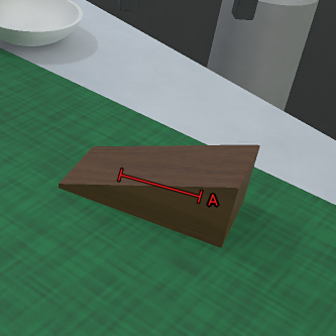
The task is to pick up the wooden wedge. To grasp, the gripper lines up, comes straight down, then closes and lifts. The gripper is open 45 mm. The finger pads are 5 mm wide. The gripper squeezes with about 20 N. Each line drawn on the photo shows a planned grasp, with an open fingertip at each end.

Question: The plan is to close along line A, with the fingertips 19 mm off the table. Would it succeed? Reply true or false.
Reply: false
